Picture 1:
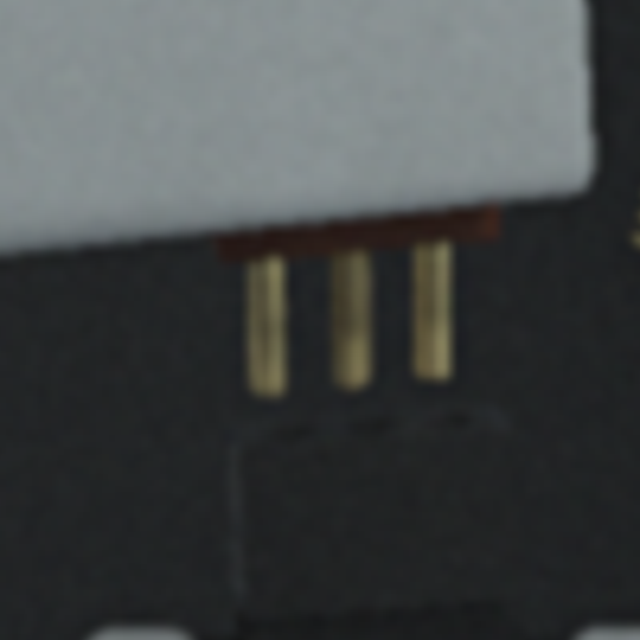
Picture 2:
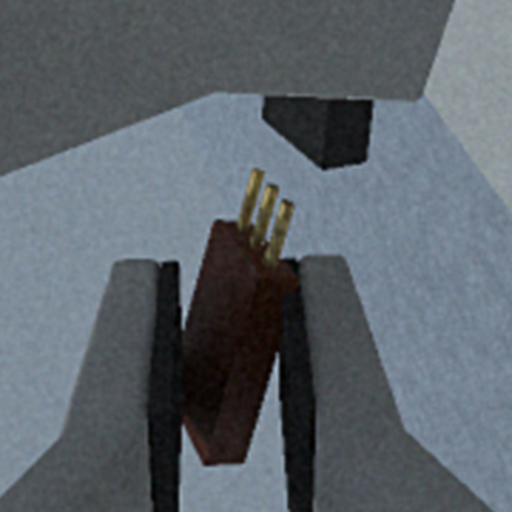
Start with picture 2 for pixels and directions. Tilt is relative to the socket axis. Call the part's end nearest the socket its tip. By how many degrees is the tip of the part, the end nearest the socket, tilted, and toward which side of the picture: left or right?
10.6° to the right
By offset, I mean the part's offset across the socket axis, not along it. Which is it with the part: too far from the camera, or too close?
Too close to the camera, 3.7 mm.
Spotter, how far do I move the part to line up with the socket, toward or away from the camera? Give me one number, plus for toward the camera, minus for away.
-3.7 mm
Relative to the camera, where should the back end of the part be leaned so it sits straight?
Away from the camera
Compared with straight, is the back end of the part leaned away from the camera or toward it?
Toward the camera
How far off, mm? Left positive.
3.4 mm
